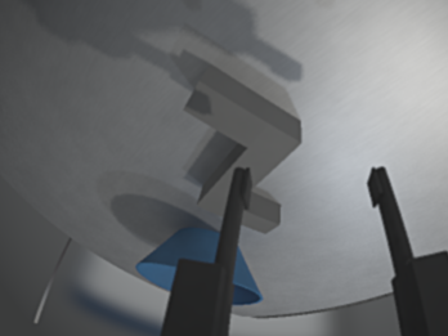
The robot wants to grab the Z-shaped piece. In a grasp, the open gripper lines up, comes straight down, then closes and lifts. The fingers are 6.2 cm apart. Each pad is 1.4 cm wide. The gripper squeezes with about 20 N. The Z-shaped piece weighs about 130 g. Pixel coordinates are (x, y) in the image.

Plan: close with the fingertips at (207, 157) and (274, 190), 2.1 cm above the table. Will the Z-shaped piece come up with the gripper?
Yes
